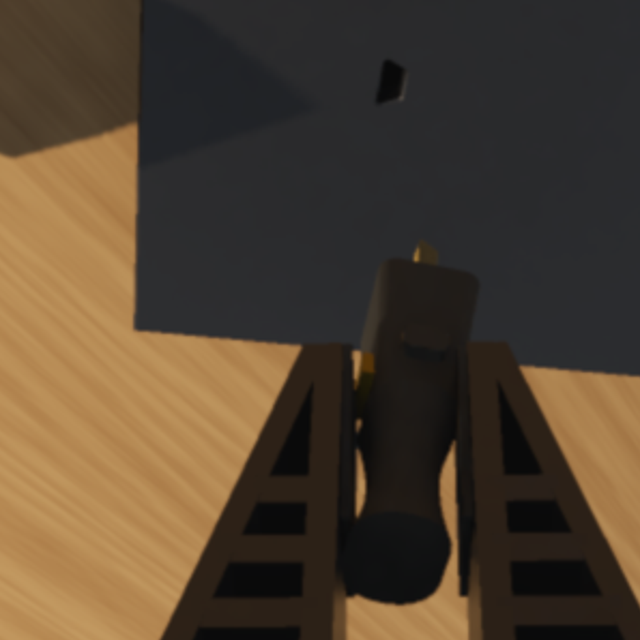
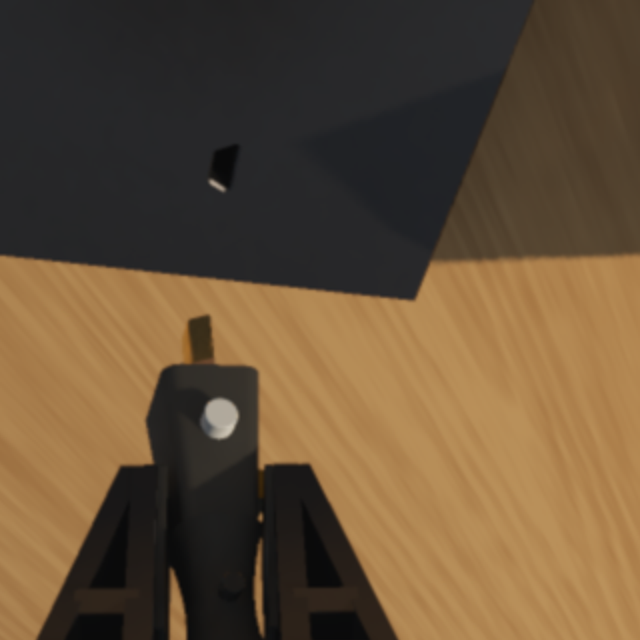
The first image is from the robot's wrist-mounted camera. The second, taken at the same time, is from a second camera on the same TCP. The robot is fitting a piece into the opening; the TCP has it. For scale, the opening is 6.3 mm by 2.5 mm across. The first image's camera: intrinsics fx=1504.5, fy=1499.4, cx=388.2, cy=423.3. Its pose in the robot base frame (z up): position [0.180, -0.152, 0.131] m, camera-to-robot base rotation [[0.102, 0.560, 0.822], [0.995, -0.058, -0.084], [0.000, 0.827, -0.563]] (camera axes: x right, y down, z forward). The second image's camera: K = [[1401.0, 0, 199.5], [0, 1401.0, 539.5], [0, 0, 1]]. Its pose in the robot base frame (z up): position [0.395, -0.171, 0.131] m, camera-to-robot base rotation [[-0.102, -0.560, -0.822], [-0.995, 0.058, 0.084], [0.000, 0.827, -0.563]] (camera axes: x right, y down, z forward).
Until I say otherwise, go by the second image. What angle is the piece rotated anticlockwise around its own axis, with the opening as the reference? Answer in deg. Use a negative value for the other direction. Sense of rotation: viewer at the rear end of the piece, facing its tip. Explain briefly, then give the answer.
Across its tip, its midline runs from (184, 329) to (205, 330)
Matched to the opening, that would run from (184, 329) to (205, 329)
So it's rolled about 2° clockwise
So: -2
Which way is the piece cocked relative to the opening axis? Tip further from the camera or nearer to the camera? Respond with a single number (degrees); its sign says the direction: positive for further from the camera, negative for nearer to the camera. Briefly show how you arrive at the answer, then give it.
If it were straight, the piece would be seen about 47° from end-on
It's seen about 58° from end-on
Its rear end leans 58 - 47 = 11° further from the camera, so its tip points nearer to the camera
So: -11
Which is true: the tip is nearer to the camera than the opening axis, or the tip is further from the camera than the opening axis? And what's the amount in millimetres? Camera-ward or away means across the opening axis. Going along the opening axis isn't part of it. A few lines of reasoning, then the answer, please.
The second image: tip at (194, 329), opening at (223, 167)
The first image: tip at (424, 263), opening at (392, 84)
Let g be the gap along the axis, d the offset away from the second image's camera, and s the offset to the right in the second image
s ≈ -3.1 mm
In the second image it looks 15.5 mm out along the axis: 0.65 g + 0.76 d + 0.01 s = 15.5
In the first image it looks 17.2 mm out along the axis: 0.68 g - 0.73 d = 17.2
Solving: g = 24.6 mm, d = -0.6 mm
So: 0.6 mm nearer
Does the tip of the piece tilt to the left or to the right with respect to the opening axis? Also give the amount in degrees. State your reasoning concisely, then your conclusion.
Tip at (194, 329)
30 mm back along its center line: (219, 610)
If it were straight, that would be at (193, 583)
The difference has a component of 25.7 px to the right
At about 11.19 px/mm, that's 25.7 / 11.19 = 2.3 mm
Its rear end leans asin(2.3 / 30) = 4° that way, so its tip points to the left
So: 4° left
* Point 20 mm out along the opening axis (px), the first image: (392, 224)
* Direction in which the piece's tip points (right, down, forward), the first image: [0.08, -0.71, 0.70]
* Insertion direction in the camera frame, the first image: [0.00, -0.83, 0.56]
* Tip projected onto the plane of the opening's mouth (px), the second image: (195, 163)
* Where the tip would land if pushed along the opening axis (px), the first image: (421, 88)
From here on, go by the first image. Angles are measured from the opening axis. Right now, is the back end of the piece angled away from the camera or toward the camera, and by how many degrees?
Toward the camera, 11 degrees
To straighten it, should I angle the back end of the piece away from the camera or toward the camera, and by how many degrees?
Away from the camera, 11 degrees
